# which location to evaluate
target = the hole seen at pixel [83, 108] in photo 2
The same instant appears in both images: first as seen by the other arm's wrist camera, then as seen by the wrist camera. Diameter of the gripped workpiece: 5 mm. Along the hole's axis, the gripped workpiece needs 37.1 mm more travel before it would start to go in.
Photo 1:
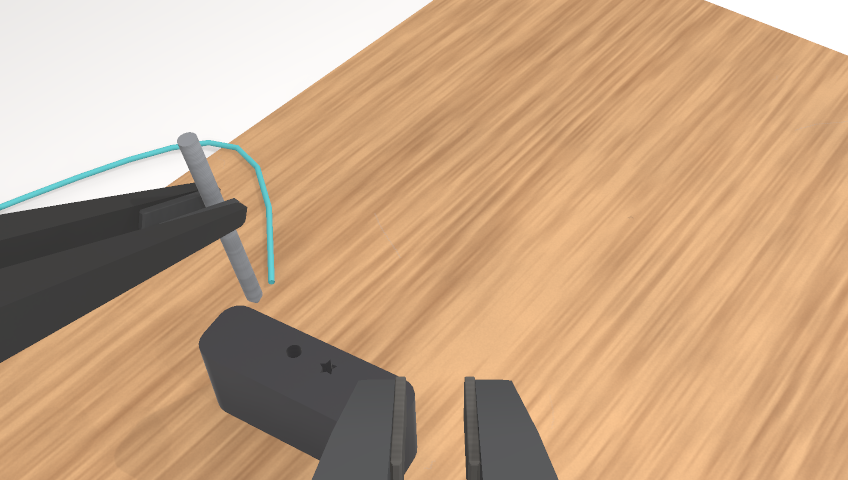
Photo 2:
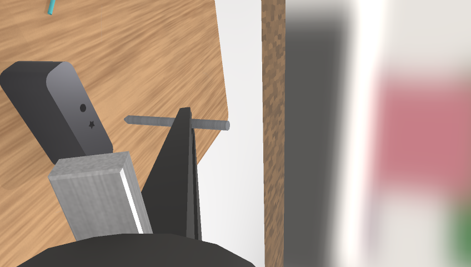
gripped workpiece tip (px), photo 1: (256, 301)
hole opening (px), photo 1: (294, 351)
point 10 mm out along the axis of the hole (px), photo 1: (290, 333)
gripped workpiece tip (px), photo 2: (124, 119)
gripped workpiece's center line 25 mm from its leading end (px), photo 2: (160, 121)
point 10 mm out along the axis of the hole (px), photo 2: (96, 108)
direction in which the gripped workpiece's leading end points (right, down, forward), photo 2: [-0.91, -0.07, 0.40]
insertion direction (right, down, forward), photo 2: [-0.95, -0.07, 0.31]
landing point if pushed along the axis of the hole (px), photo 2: (73, 115)
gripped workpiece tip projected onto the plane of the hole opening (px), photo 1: (274, 370)
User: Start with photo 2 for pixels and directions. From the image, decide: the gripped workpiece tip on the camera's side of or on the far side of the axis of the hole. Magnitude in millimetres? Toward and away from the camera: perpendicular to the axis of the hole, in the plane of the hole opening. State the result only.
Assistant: 8.1 mm to the camera's side
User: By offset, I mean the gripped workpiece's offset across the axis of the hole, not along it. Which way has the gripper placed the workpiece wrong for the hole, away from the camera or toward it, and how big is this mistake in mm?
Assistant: Toward the camera, 8.1 mm.
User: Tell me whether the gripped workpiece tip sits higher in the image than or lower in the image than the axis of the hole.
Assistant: lower
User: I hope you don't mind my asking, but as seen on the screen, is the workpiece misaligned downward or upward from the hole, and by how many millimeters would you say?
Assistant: Downward, 5.2 mm
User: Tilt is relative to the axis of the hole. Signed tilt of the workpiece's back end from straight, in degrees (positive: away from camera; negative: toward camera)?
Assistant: -6°
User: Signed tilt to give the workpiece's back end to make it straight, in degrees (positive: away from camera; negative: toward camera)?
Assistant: +6°
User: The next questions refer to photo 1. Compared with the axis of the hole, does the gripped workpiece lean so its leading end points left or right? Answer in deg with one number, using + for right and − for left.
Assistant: 6
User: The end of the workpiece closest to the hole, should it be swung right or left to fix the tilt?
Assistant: It should be swung left.
